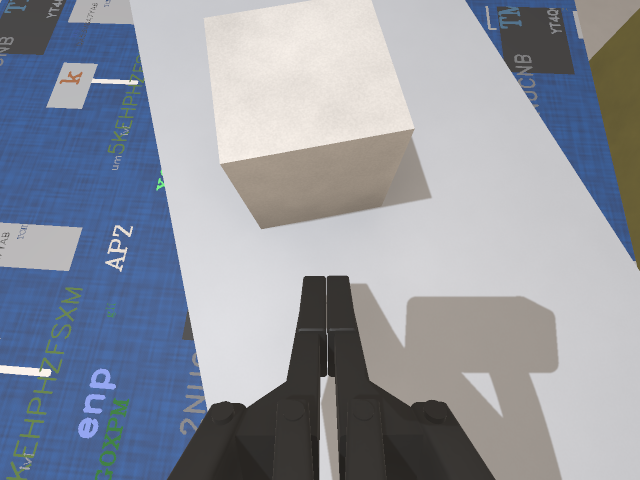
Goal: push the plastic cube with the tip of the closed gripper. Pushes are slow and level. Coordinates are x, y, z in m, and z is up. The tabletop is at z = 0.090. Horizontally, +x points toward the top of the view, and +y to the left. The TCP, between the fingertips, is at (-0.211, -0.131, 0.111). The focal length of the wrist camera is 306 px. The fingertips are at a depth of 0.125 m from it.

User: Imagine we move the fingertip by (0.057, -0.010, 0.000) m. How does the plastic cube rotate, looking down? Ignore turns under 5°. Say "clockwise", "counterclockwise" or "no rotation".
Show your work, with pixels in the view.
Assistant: The push goes from (326, 295) to (346, 172).
In the view, it goes mostly up.
The center of mass is at (306, 127). Projected to the push's height, it's at (308, 141).
The push's line passes right of the center of mass.
Pushing up, right of the center of mass, turns it counterclockwise.
Answer: counterclockwise
